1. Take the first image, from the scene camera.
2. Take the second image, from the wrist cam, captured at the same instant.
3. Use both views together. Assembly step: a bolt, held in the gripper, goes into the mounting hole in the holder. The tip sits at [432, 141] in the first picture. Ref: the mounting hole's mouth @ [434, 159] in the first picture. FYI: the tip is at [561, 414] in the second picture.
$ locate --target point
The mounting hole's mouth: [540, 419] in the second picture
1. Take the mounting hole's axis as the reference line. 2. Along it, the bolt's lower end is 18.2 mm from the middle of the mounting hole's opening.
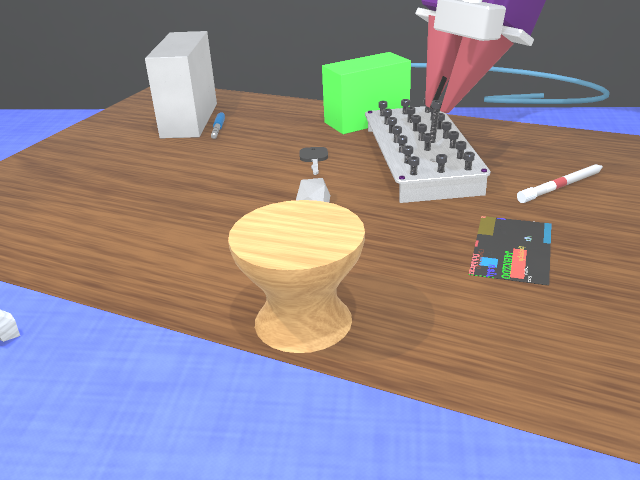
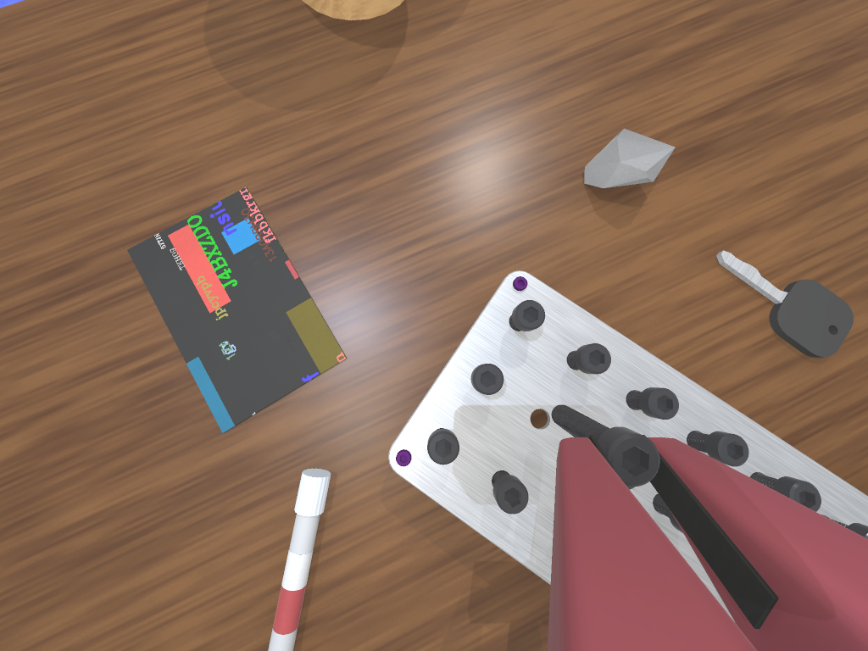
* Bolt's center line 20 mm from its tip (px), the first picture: [435, 119]
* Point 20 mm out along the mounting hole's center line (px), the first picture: [435, 138]
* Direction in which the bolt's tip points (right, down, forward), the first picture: [-0.05, 0.88, 0.48]
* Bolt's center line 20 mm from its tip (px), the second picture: [594, 435]
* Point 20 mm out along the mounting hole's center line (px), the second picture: [563, 428]
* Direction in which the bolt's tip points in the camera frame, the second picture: [0.00, 0.04, 1.00]
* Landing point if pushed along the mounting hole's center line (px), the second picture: [540, 408]
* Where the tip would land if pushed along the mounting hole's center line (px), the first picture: [431, 161]
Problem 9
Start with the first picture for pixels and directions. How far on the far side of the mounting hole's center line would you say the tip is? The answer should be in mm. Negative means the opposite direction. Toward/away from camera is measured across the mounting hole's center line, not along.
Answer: -2.6
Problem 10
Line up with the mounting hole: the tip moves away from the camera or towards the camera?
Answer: Away
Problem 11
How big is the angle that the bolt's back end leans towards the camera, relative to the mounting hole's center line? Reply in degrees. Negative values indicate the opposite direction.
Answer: -4
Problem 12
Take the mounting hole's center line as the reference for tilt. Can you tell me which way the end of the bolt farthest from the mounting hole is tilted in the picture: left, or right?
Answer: Right
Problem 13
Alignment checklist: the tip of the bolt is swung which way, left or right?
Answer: left
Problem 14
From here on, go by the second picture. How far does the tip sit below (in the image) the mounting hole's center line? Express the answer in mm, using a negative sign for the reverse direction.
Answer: -3.4
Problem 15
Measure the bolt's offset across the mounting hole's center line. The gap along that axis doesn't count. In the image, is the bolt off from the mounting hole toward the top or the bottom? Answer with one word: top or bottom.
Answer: top
